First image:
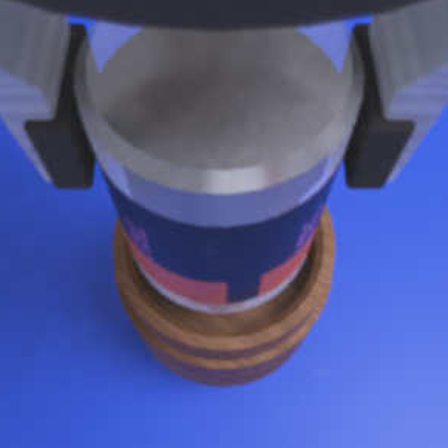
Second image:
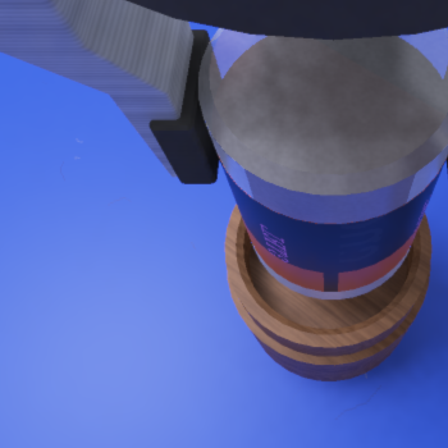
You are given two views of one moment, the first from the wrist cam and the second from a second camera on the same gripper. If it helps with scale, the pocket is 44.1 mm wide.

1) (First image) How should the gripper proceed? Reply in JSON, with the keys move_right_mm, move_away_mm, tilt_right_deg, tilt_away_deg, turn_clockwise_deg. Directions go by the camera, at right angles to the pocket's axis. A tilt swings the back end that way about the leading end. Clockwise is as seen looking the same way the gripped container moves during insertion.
{"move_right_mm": 0.9, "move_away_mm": 1.3, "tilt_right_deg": 0, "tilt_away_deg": 0, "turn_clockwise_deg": 0}
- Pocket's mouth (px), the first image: (224, 239)
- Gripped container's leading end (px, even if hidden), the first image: (220, 228)
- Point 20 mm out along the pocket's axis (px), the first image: (224, 203)
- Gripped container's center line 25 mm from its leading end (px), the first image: (219, 175)
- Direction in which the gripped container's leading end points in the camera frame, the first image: [0.00, 0.50, 0.87]
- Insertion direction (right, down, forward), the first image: [0.00, 0.49, 0.87]
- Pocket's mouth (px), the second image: (328, 238)
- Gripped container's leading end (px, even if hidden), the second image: (332, 219)
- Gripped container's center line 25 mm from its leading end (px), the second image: (332, 173)
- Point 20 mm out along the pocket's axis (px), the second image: (327, 207)
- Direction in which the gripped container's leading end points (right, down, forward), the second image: [0.00, 0.49, 0.87]
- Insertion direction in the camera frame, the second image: [0.00, 0.49, 0.87]
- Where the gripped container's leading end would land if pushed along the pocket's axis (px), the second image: (332, 234)
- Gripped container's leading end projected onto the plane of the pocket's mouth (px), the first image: (220, 244)
